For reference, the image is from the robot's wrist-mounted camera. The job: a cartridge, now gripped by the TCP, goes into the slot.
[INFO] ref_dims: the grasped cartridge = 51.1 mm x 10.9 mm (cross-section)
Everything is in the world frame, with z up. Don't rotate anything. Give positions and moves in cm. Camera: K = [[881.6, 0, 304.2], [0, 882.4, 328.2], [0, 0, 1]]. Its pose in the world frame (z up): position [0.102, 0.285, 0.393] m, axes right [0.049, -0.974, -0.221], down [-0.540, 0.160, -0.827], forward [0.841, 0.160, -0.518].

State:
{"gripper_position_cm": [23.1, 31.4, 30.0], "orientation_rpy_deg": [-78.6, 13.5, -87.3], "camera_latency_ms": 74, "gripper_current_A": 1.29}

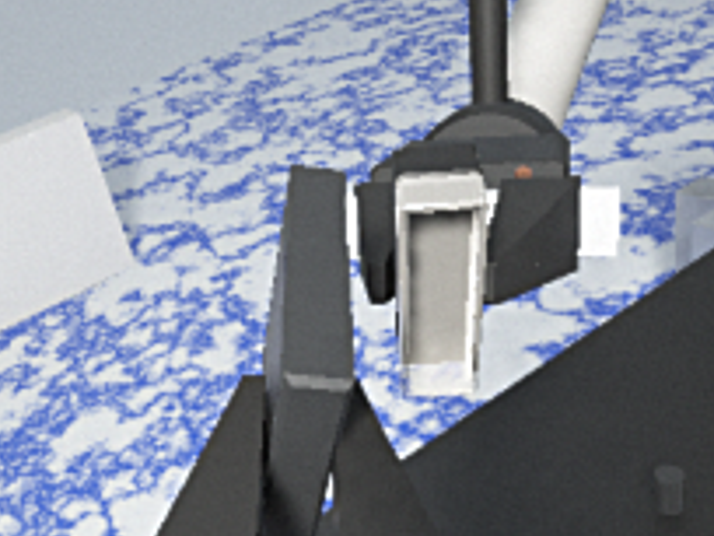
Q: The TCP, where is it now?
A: [23.1, 31.4, 30.0]
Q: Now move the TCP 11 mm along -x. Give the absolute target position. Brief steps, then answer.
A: Now at [23.1, 31.4, 30.0]
Move by [-1.1, 0.0, 0.0]
x: 23.1 - 1.1 = 22.0
y: 31.4 + 0.0 = 31.4
z: 30.0 + 0.0 = 30.0
=> [22.0, 31.4, 30.0]
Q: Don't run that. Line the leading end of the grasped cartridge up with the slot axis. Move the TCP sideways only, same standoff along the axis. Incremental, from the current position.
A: [0.4, -2.8, -2.0]
